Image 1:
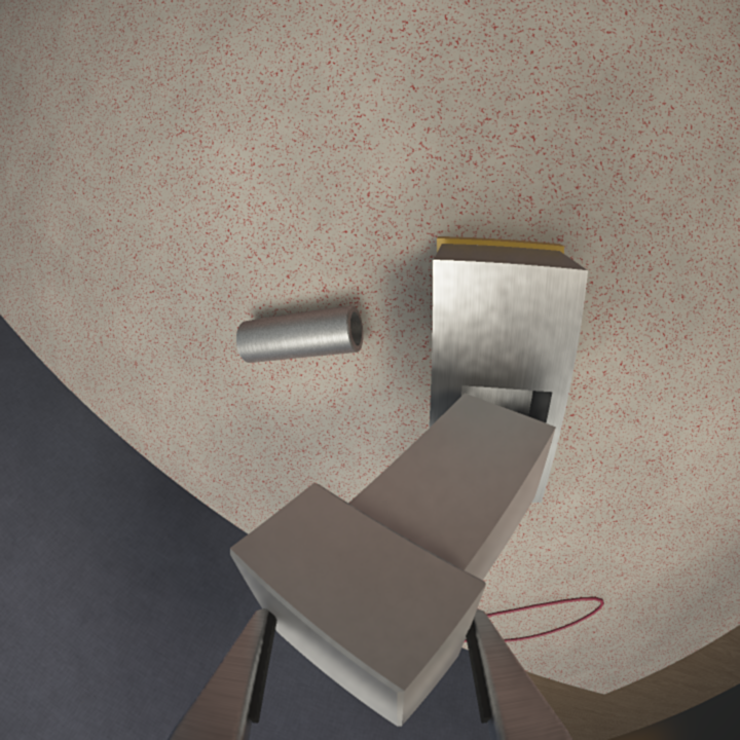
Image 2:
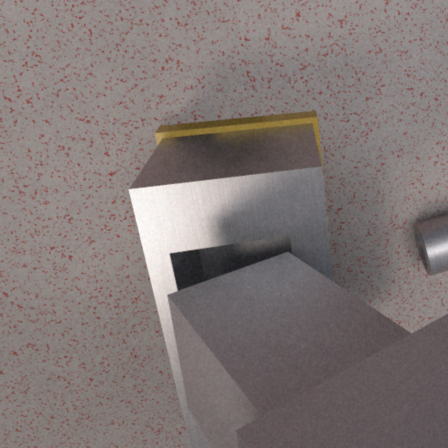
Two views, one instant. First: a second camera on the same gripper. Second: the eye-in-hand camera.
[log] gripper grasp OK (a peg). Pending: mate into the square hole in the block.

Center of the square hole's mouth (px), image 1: (502, 427)
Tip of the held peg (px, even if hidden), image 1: (502, 446)
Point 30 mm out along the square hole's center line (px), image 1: (505, 468)
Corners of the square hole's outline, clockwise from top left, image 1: (462, 385), (552, 391), (536, 465), (455, 459)
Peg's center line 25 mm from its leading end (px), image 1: (475, 483)
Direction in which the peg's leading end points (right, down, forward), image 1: [0.64, -0.43, 0.64]
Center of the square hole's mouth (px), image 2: (239, 292)
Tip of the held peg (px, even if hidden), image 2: (239, 325)
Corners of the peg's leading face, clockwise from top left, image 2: (169, 295), (285, 253), (296, 350), (189, 402)
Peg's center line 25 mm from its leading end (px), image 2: (272, 360)
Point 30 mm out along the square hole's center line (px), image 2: (232, 349)
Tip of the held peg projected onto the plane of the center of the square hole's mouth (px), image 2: (242, 295)
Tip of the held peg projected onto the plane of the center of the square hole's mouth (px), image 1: (500, 425)

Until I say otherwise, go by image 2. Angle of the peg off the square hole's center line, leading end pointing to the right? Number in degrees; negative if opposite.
-25

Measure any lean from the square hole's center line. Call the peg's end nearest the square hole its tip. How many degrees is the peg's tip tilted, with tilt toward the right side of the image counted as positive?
-25°

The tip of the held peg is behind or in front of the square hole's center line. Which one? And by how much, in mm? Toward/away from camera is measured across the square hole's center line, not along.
Behind, 1.2 mm

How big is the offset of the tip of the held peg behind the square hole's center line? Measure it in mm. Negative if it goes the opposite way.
1.2

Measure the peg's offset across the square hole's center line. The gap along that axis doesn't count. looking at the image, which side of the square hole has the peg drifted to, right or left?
right

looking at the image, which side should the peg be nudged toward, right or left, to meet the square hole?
left

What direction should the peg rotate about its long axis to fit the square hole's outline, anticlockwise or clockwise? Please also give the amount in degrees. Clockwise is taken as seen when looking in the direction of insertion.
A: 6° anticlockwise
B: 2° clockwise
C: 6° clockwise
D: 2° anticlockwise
D

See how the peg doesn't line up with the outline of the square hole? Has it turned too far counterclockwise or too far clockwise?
clockwise

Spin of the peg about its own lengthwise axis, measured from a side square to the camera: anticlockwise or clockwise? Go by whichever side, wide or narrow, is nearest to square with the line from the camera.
Clockwise

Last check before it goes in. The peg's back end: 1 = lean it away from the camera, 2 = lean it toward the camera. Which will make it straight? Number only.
1

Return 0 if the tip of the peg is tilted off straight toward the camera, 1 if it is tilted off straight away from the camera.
1
